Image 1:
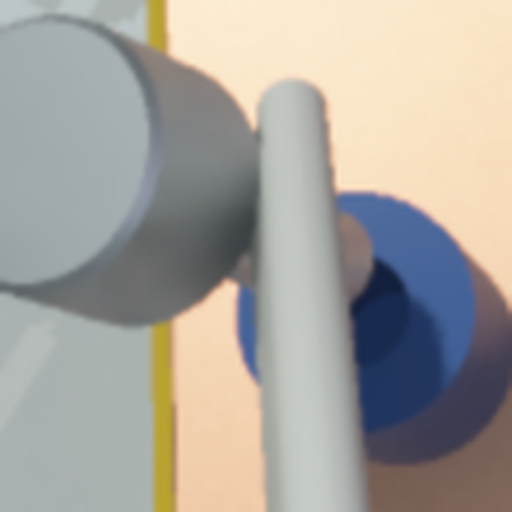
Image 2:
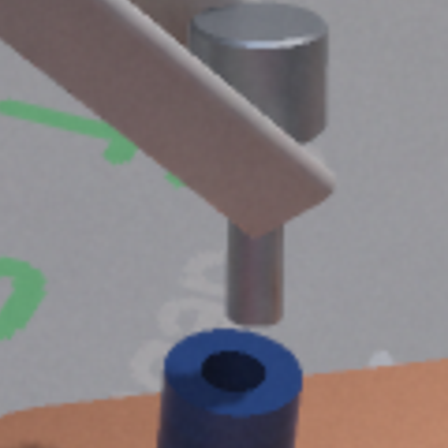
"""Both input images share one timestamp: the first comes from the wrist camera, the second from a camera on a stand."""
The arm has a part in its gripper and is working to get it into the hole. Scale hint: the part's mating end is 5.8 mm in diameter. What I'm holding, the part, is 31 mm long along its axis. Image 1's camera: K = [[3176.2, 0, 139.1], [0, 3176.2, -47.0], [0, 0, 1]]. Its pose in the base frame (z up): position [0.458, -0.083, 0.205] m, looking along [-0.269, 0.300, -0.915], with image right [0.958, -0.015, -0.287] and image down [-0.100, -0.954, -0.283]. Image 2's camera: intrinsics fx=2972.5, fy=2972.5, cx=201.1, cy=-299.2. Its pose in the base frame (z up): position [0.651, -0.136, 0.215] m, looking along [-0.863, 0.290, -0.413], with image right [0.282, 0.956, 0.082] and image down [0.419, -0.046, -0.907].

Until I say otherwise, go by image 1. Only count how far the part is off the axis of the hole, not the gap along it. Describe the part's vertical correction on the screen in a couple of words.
Move it down
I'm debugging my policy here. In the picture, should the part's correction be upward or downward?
Downward
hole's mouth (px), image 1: (353,310)
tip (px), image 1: (326,260)
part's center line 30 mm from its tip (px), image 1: (45,155)
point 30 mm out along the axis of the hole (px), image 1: (215,200)
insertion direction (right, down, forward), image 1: [0.29, 0.28, 0.92]
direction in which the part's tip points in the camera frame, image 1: [0.50, 0.25, 0.83]
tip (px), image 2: (254,315)
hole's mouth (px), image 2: (233,371)
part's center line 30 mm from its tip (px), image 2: (258,31)
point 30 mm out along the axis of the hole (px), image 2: (259,121)
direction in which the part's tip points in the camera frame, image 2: [-0.01, 0.98, 0.20]
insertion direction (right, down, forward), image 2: [-0.08, 0.91, 0.41]
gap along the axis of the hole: 6.7 mm
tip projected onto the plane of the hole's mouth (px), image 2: (248,369)
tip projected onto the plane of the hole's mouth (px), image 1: (353,283)
